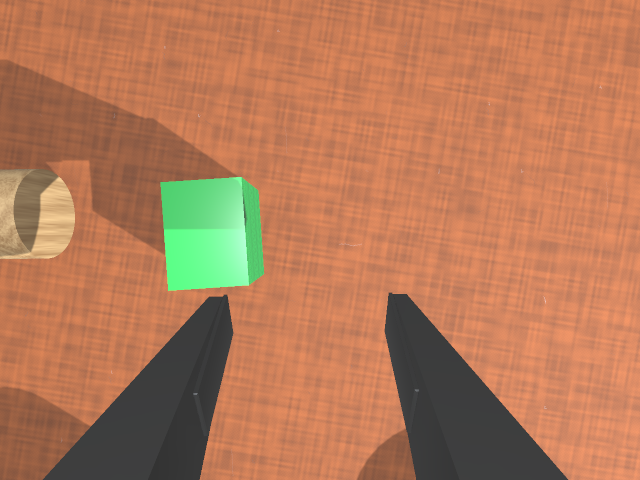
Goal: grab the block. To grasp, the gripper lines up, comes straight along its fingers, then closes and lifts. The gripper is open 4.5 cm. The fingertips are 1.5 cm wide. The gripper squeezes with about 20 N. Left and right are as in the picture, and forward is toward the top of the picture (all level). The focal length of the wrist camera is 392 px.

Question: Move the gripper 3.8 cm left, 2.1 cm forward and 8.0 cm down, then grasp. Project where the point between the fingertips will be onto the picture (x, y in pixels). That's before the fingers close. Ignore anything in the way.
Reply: [233, 237]

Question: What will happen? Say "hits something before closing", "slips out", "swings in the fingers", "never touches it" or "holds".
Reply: holds

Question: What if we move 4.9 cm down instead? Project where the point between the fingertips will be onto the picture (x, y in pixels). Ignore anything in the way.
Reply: [310, 289]

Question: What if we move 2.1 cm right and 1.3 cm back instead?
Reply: [380, 357]
